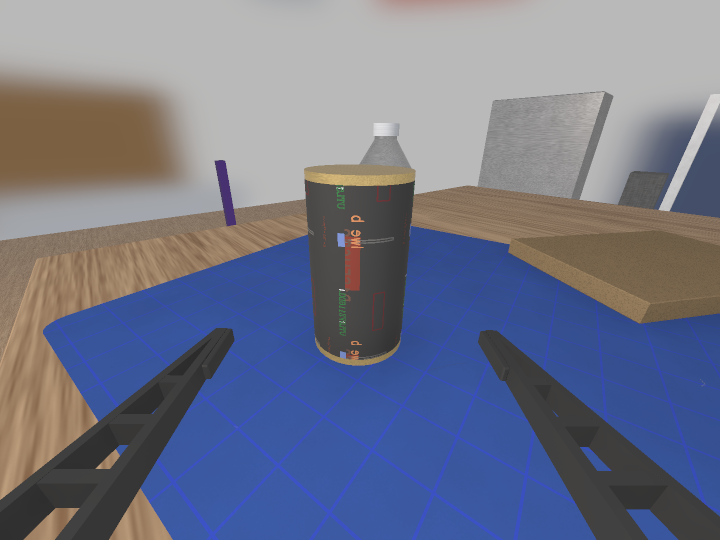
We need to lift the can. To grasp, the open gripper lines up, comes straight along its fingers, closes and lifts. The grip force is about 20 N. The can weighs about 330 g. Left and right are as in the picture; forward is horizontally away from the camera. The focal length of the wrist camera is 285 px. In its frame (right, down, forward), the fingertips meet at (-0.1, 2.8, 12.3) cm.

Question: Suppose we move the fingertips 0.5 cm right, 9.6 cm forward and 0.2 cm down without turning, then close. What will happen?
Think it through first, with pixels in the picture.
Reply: Open fingertips: (293, 255) and (435, 257)
Their height above the table: 5.9 cm
Way in: clear.
The fingers overlap it by 5.0 cm from their tips.
Width at the pads: 6.5 cm
Once gripped, the pads press on it head-on.
Weight: about 330 g
Center of mass: (358, 262)
The pads can hold that.
Answer: It's held firmly, and lifts cleanly.

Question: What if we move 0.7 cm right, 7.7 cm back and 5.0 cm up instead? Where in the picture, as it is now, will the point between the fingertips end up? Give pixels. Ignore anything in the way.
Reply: (414, 402)

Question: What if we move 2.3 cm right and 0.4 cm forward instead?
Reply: (408, 330)

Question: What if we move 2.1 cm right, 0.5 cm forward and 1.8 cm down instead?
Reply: (400, 360)

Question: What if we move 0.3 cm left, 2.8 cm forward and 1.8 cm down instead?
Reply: (350, 329)

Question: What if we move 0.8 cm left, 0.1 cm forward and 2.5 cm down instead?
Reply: (340, 376)

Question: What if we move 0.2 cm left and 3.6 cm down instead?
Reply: (351, 395)

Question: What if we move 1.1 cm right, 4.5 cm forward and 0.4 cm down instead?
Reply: (376, 292)
